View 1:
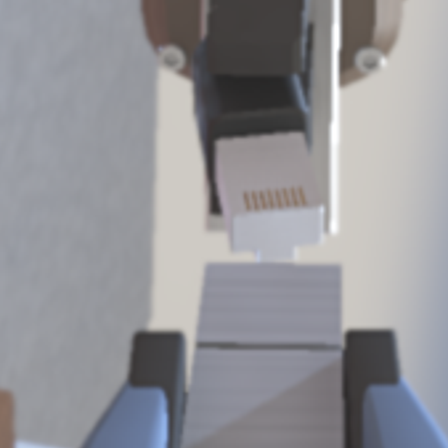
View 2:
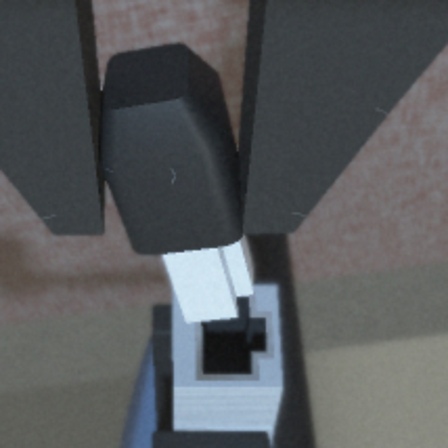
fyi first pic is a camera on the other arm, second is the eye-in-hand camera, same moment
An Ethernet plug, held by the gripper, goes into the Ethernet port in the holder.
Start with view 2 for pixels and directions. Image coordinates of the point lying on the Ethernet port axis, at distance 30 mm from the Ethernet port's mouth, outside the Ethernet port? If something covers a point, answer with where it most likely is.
(235, 232)
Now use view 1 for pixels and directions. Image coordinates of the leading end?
(277, 230)
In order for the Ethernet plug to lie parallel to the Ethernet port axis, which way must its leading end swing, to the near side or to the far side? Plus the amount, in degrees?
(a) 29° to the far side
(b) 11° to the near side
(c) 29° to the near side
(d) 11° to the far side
b
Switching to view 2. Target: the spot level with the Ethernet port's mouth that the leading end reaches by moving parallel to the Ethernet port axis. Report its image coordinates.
(208, 334)
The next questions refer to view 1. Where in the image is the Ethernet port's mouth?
(273, 318)
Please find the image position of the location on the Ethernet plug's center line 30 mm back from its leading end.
(242, 85)
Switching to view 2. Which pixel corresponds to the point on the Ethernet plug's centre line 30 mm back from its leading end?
(161, 123)
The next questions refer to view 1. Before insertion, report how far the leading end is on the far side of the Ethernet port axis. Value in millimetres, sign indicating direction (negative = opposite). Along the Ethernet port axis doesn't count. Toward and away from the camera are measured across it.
-2.5
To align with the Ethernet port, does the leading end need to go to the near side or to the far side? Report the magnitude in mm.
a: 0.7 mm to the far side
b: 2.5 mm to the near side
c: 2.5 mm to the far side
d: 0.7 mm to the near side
c
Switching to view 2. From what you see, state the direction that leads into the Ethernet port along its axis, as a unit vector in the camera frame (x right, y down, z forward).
[0.09, 0.48, 0.87]
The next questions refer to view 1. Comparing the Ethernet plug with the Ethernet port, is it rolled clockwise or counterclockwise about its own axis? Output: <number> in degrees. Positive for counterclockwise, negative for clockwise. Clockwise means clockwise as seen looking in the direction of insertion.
0
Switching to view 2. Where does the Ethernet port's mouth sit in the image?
(226, 334)
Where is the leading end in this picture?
(211, 285)
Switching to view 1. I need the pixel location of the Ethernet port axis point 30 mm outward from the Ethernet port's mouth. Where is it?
(281, 191)
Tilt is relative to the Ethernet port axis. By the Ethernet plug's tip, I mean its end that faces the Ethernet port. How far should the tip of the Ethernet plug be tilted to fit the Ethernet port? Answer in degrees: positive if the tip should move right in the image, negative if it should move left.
-12°
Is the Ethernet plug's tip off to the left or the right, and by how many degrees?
The right, 12°
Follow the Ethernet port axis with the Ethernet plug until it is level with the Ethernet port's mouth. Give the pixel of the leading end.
(272, 300)
